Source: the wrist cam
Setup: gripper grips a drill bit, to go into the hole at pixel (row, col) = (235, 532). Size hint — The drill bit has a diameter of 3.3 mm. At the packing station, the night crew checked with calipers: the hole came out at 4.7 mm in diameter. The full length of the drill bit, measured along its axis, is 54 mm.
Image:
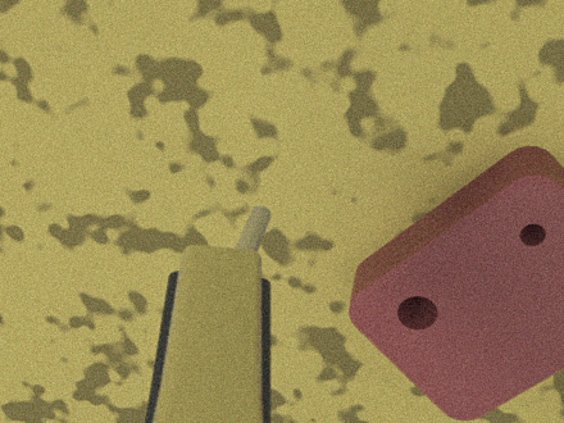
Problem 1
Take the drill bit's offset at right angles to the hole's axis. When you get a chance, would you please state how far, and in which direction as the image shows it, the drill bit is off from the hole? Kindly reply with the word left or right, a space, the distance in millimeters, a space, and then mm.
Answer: left 45.8 mm
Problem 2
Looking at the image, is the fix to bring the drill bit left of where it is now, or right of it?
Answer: The fix is to bring it right.
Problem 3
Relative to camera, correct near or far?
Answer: Far
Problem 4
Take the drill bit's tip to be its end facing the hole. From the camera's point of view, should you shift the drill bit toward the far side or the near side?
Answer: The far side
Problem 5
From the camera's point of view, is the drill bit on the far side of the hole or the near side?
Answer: The near side
